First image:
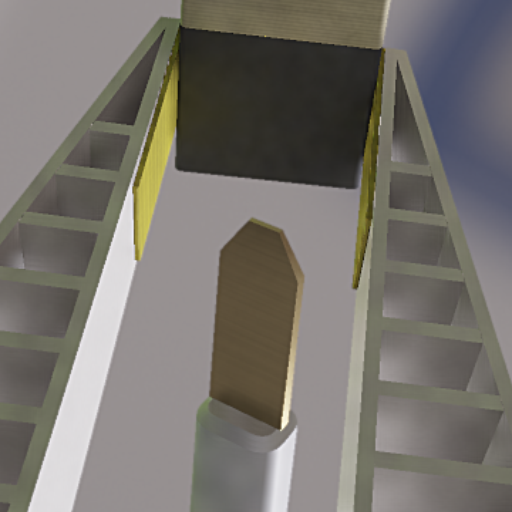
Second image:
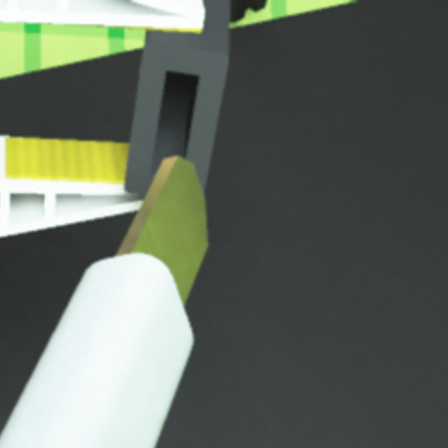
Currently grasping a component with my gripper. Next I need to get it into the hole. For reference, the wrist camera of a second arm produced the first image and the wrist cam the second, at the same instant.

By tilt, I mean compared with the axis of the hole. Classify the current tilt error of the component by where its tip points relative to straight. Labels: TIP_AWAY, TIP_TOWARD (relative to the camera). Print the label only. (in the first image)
TIP_AWAY
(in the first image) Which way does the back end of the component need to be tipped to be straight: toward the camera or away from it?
The back end needs to be tipped away from the camera.
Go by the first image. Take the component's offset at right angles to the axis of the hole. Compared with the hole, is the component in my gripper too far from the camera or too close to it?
It's too far from the camera.
